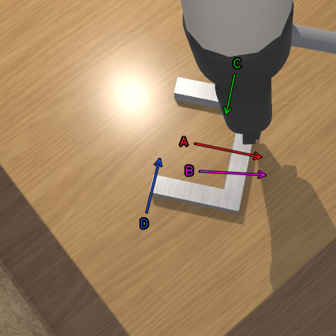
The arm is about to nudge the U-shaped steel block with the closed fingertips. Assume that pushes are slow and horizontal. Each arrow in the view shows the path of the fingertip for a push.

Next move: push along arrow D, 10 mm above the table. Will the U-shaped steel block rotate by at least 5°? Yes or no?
Yes
